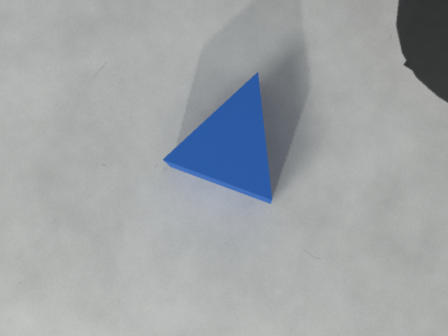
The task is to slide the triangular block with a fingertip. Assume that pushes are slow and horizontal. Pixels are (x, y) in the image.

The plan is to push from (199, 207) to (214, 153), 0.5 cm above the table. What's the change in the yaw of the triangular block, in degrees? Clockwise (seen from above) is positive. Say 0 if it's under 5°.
18

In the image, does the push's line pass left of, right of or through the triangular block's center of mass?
Left of it

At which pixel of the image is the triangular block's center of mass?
(232, 148)

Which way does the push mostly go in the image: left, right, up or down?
up
